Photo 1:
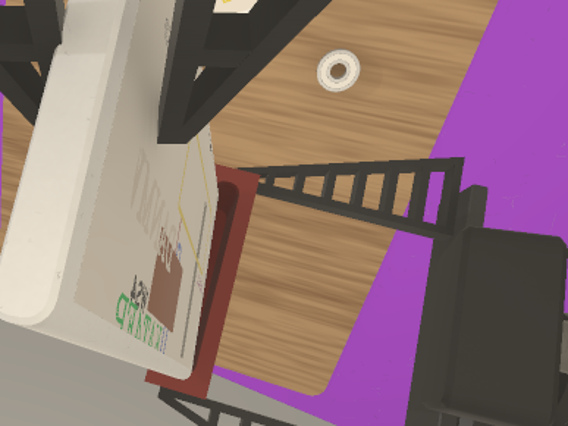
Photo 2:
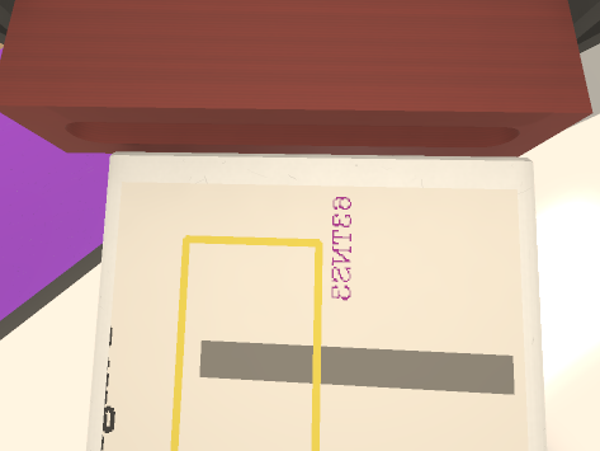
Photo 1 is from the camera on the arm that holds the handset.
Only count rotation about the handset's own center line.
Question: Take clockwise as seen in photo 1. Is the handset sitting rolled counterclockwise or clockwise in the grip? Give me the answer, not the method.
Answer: Clockwise
